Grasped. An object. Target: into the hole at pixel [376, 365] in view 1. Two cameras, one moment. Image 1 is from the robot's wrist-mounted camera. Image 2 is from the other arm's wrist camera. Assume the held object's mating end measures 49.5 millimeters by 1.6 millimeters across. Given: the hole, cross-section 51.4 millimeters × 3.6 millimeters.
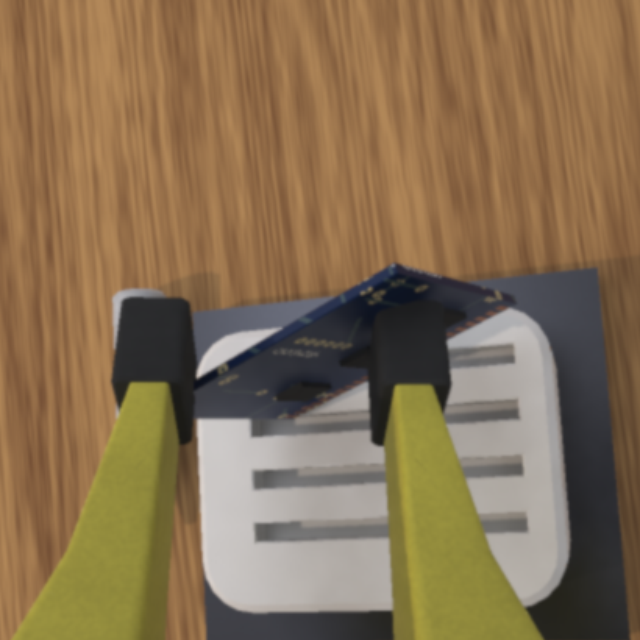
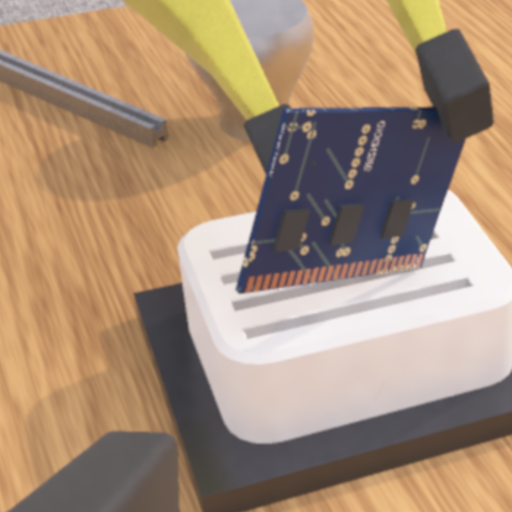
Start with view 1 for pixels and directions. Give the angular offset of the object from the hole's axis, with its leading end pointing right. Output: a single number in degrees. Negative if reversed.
18.4
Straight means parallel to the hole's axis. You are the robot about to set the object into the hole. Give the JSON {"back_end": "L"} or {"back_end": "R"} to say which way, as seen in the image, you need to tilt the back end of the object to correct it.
{"back_end": "R"}
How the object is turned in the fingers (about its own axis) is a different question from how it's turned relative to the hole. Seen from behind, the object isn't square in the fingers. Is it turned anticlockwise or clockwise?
anticlockwise
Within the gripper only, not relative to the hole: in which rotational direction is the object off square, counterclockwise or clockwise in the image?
Counterclockwise
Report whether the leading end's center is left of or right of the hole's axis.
right
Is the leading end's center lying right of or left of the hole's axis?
right
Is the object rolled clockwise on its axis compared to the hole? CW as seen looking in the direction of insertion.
no
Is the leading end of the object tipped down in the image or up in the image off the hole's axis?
up
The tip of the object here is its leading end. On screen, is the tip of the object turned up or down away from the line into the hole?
up
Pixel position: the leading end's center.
(396, 362)
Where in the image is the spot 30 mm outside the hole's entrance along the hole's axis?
(334, 346)
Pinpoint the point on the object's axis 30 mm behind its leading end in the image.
(297, 352)
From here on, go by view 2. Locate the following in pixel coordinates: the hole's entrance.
(361, 306)
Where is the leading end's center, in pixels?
(334, 278)
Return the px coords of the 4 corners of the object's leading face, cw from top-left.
(236, 290), (415, 264), (419, 268), (241, 294)
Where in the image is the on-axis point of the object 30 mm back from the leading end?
(373, 152)
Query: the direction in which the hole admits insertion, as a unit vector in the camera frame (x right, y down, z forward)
[-0.04, 0.80, 0.60]
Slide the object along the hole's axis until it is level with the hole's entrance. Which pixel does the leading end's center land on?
(336, 309)
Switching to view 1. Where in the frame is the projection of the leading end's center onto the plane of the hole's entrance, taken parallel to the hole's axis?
(405, 366)
